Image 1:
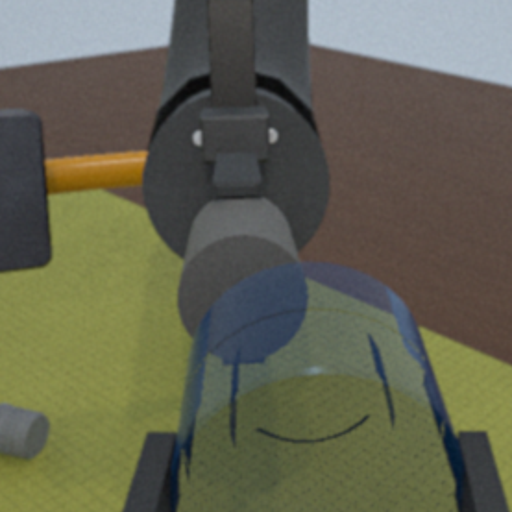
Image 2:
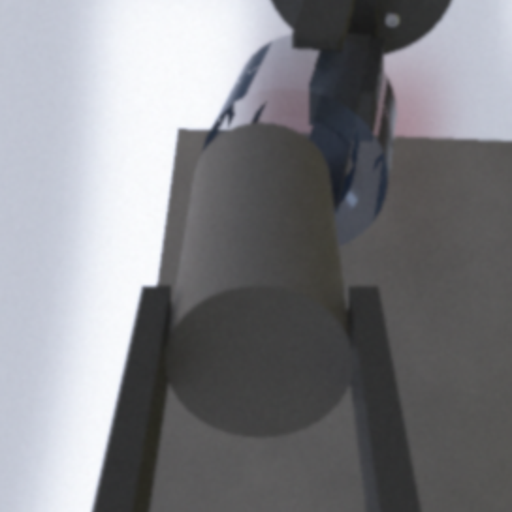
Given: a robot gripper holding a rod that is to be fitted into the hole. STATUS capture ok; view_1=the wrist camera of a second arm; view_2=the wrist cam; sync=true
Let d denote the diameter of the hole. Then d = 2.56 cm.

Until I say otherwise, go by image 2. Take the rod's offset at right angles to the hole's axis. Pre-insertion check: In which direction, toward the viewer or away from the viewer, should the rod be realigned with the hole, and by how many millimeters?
Away from the viewer, 10.1 mm
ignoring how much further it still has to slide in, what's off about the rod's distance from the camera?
it's too close
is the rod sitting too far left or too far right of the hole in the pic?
too far left
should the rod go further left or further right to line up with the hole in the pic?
further right
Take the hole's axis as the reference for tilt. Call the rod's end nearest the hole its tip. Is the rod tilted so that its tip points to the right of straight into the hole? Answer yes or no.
no
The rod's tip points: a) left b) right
a
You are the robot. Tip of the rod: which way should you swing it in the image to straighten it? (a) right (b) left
a
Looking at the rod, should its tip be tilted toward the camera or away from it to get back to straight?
toward
